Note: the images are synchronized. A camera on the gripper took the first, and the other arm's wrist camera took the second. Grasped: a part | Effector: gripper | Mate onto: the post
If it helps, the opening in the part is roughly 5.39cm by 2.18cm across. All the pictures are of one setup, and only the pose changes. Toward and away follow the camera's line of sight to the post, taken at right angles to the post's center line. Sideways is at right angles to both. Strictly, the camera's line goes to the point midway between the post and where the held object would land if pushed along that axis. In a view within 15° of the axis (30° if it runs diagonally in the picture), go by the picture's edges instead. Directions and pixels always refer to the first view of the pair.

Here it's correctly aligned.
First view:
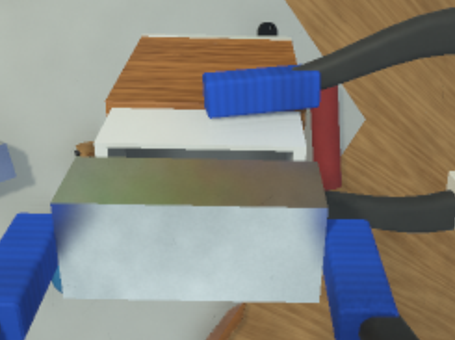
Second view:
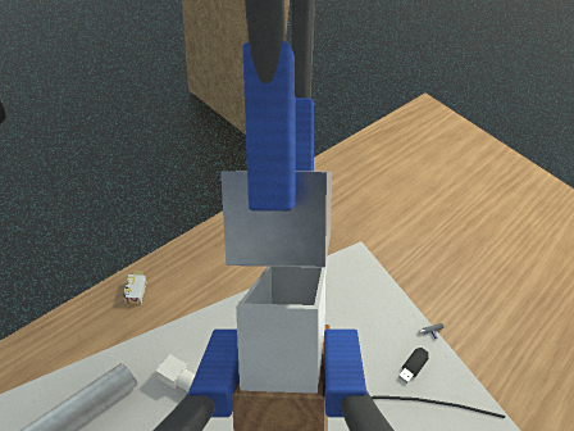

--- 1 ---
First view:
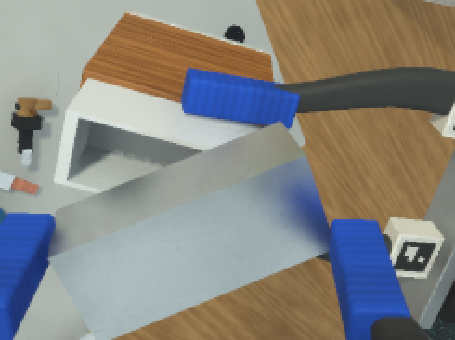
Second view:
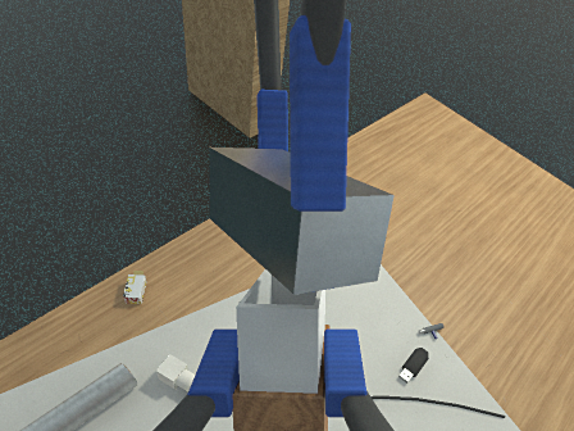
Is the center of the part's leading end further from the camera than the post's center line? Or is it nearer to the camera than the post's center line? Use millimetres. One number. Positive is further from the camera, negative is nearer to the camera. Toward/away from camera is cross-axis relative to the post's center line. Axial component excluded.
1.0

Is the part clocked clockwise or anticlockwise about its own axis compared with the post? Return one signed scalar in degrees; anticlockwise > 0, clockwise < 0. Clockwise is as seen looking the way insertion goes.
35

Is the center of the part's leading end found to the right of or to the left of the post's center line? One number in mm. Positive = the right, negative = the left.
7.7

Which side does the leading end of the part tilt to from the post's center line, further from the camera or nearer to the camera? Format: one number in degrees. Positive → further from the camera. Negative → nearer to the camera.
6

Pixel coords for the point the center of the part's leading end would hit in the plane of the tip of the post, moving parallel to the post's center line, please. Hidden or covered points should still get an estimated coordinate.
[191, 183]

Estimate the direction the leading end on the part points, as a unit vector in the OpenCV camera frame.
[-0.20, -0.40, 0.89]

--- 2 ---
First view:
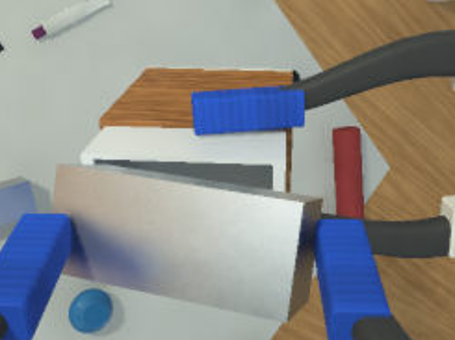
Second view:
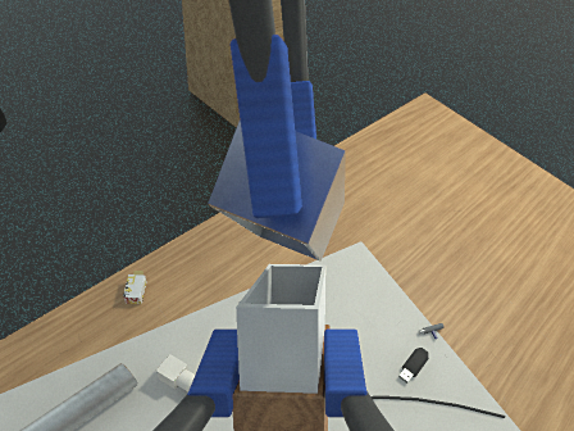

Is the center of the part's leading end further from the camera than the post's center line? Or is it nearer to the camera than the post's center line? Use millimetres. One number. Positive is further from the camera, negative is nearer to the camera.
0.4

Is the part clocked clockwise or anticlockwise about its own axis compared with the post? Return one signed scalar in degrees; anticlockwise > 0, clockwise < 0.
-3

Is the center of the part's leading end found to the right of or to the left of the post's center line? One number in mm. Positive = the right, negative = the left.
7.4

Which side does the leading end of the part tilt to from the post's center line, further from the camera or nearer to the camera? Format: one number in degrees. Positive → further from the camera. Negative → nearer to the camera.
16

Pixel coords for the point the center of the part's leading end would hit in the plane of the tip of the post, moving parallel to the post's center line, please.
[209, 204]

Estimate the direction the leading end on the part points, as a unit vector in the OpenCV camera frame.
[0.29, -0.01, 0.96]

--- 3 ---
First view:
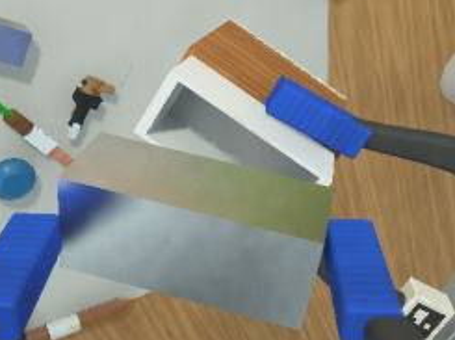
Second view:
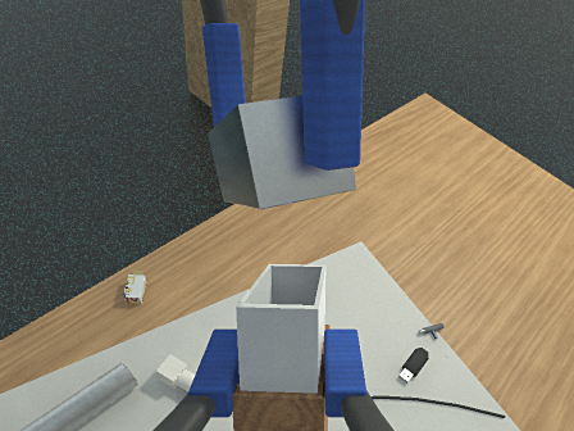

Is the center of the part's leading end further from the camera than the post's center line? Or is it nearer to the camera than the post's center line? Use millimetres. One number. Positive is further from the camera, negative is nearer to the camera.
2.9

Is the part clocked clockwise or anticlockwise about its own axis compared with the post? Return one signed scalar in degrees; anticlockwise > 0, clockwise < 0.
23

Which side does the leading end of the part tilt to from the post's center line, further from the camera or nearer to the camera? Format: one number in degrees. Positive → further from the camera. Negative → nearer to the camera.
-10

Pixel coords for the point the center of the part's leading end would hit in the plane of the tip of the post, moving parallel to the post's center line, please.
[229, 165]

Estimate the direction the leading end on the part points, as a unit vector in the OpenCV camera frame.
[0.21, -0.50, 0.84]
